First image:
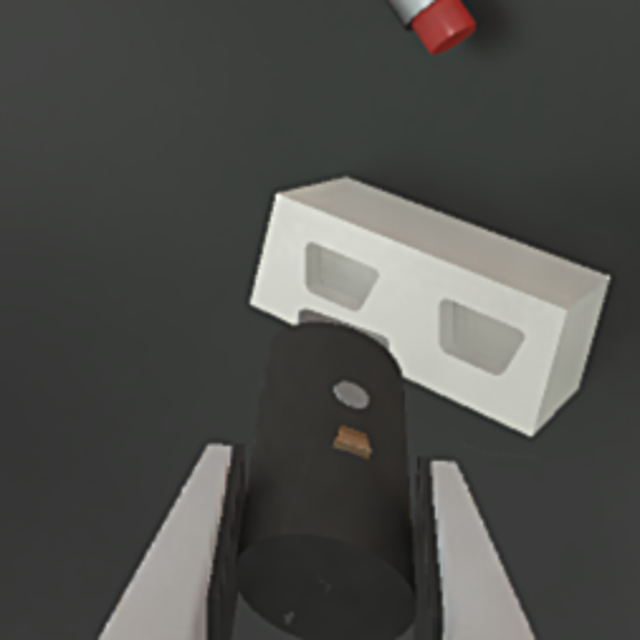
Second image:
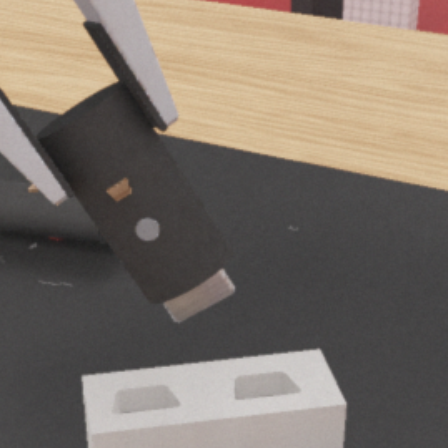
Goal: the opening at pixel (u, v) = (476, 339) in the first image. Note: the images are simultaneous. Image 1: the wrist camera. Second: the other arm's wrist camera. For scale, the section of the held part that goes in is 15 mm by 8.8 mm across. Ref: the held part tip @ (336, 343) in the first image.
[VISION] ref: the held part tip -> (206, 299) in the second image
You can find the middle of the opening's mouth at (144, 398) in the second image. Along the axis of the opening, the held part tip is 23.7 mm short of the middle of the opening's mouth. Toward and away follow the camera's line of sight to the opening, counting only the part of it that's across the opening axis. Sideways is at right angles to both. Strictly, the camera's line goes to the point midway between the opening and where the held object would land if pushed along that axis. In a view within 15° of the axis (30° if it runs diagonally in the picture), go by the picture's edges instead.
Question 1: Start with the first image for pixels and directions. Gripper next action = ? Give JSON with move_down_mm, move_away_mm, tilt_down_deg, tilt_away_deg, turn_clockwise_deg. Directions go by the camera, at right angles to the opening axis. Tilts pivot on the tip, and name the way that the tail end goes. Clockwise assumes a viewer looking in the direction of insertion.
{"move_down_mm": 10.6, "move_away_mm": -10.1, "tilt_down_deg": -30, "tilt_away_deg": 11, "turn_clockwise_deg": -10}
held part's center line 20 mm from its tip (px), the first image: (332, 426)
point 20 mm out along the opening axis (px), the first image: (430, 370)
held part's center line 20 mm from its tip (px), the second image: (156, 225)
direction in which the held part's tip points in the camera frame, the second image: [0.54, 0.75, 0.38]
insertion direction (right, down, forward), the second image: [0.03, 0.82, 0.57]
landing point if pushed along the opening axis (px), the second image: (207, 389)
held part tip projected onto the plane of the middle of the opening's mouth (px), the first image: (398, 310)
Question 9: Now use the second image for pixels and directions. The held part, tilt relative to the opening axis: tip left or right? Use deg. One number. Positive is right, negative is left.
30
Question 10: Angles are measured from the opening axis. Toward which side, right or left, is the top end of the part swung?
left
